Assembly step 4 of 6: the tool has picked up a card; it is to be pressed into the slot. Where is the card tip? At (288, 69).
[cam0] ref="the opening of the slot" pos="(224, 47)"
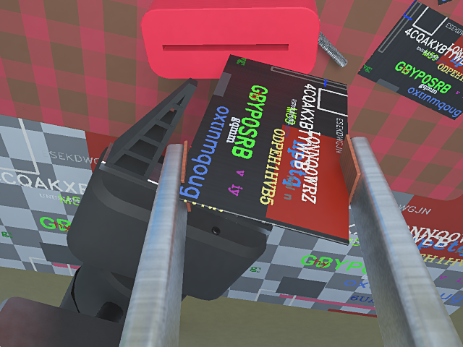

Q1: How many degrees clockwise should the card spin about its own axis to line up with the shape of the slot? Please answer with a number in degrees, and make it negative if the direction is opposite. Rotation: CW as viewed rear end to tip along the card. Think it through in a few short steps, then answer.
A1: Across its tip, its midline runs from (233, 55) to (343, 84)
Matched to the slot, that would run from (232, 66) to (347, 73)
So it's rolled about 12° clockwise
So: -12
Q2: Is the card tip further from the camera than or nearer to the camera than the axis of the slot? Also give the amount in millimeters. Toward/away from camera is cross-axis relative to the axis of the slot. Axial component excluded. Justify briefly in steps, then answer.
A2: Tip at (288, 69), slot at (224, 47)
Gap along the axis ≈ 3.6 mm
Pushed straight in, it lands at (288, 65)
Its miss has a component of 15.7 px further from the camera
Scale that way ≈ 2.06 px/mm
Offset = 15.7 / 2.06 = 7.6 mm
So: Further, 7.6 mm
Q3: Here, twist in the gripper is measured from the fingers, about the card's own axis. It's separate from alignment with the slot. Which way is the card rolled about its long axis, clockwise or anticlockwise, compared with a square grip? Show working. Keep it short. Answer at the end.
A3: Across its tip, its midline runs from (233, 55) to (343, 84)
Square in the fingers, that would run from (232, 66) to (347, 73)
So it's rolled about 12° clockwise
So: Clockwise
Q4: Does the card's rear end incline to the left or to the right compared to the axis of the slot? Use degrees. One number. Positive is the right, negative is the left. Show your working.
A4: Tip at (288, 69)
50 mm back along its center line: (274, 141)
If it were straight, that would be at (292, 142)
The difference has a component of 18.6 px to the left
At about 2.83 px/mm, that's 18.6 / 2.83 = 6.6 mm
Its rear end leans asin(6.6 / 50) = 8° that way, so its tip points to the right
So: -8
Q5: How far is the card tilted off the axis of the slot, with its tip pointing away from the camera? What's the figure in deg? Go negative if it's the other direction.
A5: 0
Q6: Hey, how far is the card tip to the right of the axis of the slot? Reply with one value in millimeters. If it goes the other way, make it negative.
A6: 28.8
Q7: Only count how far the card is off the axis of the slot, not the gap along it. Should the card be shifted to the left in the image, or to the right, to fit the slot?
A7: It should be shifted to the left.
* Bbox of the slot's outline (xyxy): [162, 44, 288, 51]
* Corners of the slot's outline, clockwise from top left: (162, 44), (288, 44), (288, 50), (163, 51)
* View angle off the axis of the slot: 27°
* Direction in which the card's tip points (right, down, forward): [0.20, -0.70, 0.68]
